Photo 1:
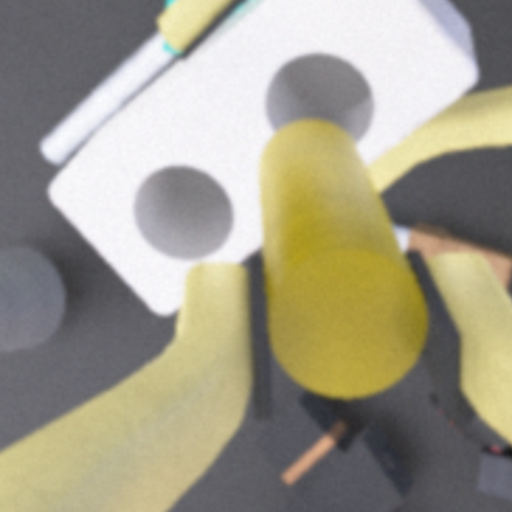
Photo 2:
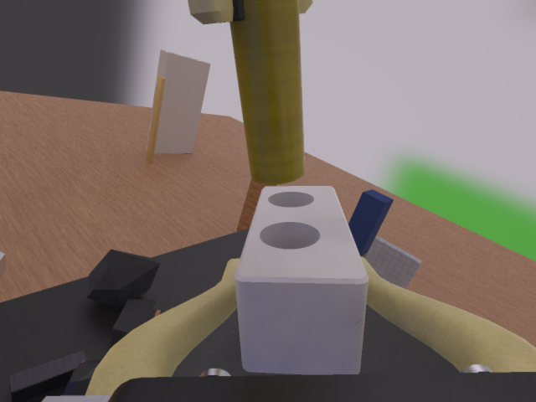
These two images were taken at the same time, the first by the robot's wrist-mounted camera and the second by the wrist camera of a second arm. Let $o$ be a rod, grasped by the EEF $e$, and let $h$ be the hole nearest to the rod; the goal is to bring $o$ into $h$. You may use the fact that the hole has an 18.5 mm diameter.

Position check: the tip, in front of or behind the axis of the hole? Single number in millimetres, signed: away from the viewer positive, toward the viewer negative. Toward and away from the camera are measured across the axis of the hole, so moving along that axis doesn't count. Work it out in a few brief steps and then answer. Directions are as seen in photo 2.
Photo 2: tip at (277, 171), hole at (289, 234)
Photo 1: tip at (310, 170), hole at (319, 105)
Let g be the gap along the axis, d the offset away from photo 2's camera, and s the offset to the right in photo 2
s ≈ -3.3 mm
In photo 2 it looks 18.2 mm out along the axis: 0.9 g + 0.45 d + 0.01 s = 18.2
In photo 1 it looks 9.7 mm out along the axis: 0.32 g + 0.81 d - 0.48 s = 9.7
Solving: g = 19.0 mm, d = 2.5 mm
Answer: +2.5
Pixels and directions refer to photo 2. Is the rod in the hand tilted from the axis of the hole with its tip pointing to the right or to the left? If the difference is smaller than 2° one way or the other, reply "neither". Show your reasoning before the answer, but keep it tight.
Tip at (277, 171)
30 mm back along its center line: (267, 60)
If it were straight, that would be at (275, 59)
The difference has a component of 6.5 px to the left
At about 3.98 px/mm, that's 6.5 / 3.98 = 1.6 mm
Its rear end leans asin(1.6 / 30) = 3° that way, so its tip points to the right
Answer: right
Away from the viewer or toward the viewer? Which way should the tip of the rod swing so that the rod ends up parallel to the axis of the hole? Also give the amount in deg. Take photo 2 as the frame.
11° toward
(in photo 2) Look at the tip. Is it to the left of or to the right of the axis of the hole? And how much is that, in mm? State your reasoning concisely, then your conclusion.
Tip at (277, 171), hole at (289, 234)
Gap along the axis ≈ 19.2 mm
Pushed straight in, it lands at (279, 231)
Its miss has a component of 10.5 px to the left
Scale that way ≈ 3.23 px/mm
Offset = 10.5 / 3.23 = 3.3 mm
Answer: 3.3 mm left
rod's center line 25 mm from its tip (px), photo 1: (324, 228)
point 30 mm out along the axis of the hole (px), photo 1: (298, 172)
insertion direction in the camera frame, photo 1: [0.19, -0.27, 0.95]
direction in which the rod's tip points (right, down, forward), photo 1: [0.02, -0.18, 0.98]
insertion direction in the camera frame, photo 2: [0.03, 0.94, 0.35]
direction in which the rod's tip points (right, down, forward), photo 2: [0.09, 0.86, 0.51]
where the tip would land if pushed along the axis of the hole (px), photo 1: (322, 128)
